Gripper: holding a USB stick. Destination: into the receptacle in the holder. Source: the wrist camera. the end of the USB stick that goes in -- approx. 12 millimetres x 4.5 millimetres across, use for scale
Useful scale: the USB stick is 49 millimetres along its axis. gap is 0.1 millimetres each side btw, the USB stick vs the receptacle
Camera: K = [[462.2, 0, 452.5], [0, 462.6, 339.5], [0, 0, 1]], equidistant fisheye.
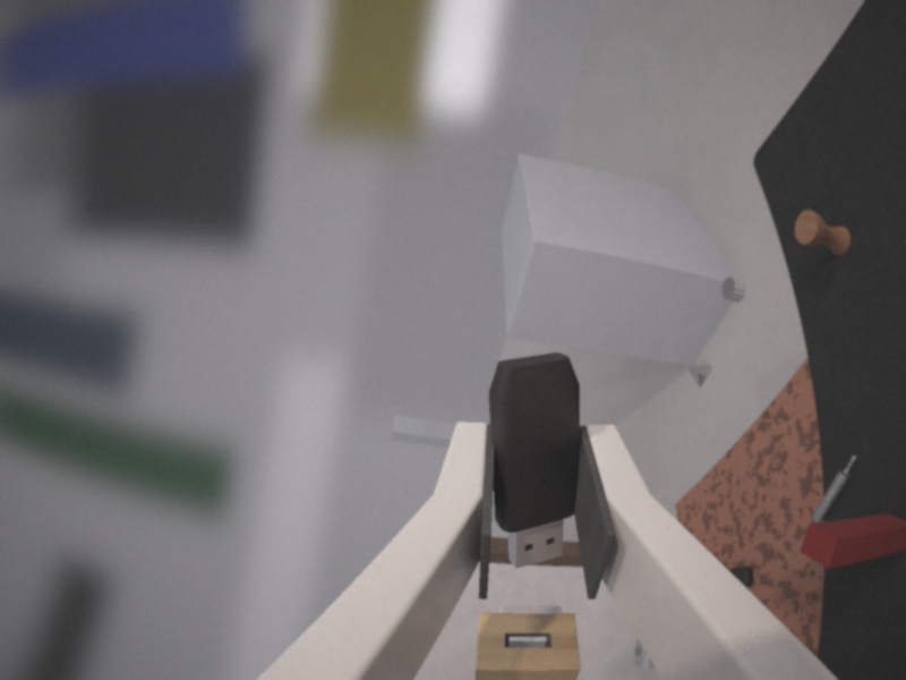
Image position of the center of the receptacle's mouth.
[528, 640]
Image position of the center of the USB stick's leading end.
[535, 557]
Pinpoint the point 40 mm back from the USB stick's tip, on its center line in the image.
[535, 401]
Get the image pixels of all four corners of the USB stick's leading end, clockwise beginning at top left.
[508, 558], [554, 545], [562, 555], [515, 569]
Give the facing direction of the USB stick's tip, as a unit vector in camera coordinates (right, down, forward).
[0.08, 0.97, 0.21]
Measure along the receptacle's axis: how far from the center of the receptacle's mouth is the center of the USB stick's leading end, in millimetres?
24.3 mm
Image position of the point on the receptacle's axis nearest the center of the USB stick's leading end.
[538, 585]
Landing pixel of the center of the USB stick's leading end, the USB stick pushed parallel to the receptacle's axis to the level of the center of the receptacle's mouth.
[526, 614]
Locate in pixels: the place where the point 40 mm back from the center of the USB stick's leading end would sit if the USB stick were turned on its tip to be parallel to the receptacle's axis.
[553, 413]
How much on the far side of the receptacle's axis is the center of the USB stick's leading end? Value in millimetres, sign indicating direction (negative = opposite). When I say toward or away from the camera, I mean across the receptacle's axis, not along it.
8.5
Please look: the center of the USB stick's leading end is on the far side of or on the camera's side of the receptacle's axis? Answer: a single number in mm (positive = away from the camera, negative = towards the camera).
8.5
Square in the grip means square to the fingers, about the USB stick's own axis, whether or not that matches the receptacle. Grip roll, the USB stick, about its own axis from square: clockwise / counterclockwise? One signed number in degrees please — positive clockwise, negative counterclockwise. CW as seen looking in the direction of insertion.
-20
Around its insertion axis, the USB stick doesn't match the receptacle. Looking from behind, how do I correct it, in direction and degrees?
Clockwise by 21°
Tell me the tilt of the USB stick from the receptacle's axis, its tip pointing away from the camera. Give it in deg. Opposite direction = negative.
-8
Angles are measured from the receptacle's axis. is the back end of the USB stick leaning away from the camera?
yes
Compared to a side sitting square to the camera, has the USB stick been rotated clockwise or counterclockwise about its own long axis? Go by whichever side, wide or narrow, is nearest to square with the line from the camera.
counterclockwise
